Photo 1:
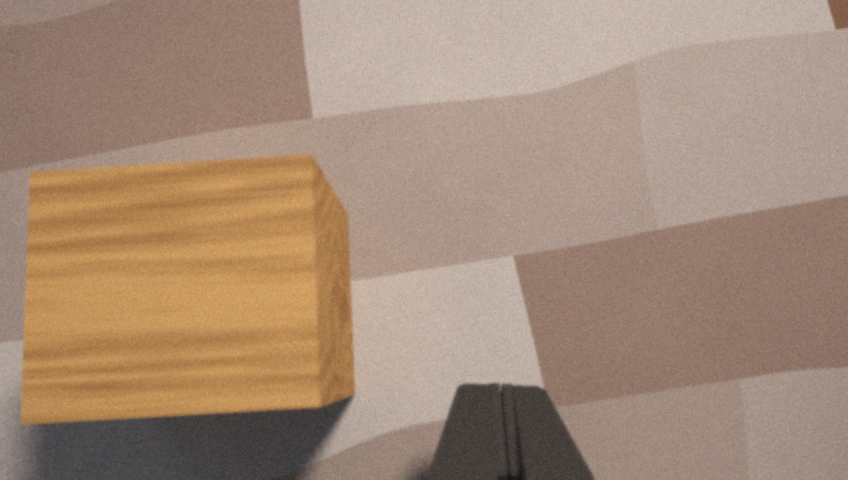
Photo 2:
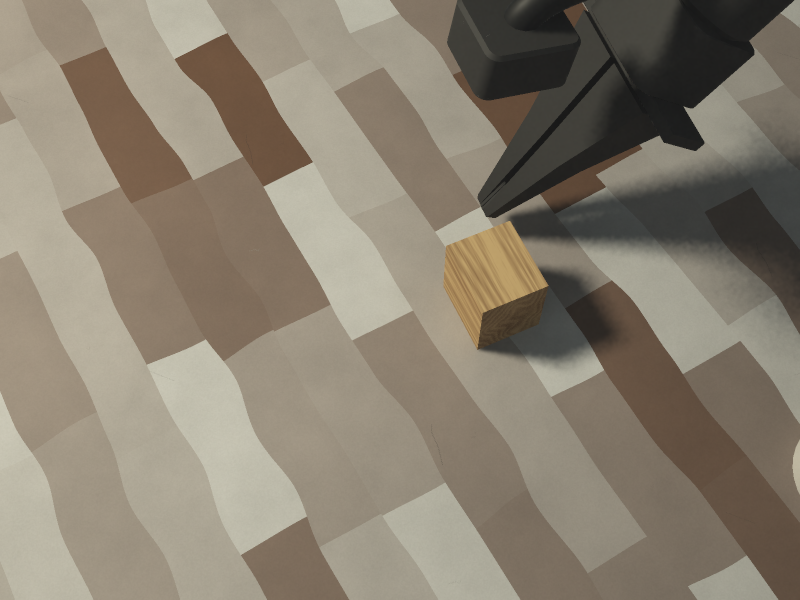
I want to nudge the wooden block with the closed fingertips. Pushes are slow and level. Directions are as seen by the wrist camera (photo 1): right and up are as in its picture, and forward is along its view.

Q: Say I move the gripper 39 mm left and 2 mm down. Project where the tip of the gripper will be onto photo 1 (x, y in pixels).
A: (257, 404)

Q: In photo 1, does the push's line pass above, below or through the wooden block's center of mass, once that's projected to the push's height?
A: Below it

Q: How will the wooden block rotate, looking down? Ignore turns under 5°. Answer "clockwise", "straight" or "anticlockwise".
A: clockwise
